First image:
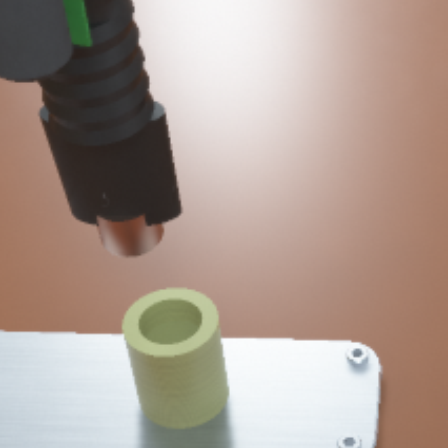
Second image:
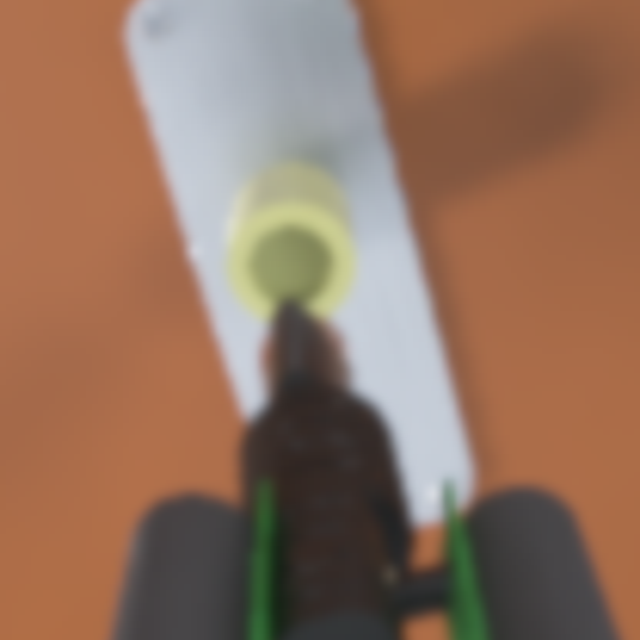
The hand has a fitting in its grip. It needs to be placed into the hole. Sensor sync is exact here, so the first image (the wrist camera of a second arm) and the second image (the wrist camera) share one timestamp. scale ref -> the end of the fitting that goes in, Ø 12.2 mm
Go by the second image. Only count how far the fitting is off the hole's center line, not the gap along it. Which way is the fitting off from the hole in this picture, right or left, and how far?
Right, 1.8 mm
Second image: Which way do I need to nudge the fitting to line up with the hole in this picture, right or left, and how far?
Left, 1.8 mm
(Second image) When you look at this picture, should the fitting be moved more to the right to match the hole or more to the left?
left
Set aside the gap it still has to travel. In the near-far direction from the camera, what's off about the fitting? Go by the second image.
It's too far from the camera.
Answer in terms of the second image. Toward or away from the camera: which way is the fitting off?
Away from the camera
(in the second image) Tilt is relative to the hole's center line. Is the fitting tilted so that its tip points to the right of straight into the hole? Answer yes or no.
no
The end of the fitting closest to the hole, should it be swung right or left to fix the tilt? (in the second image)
It should be swung right.
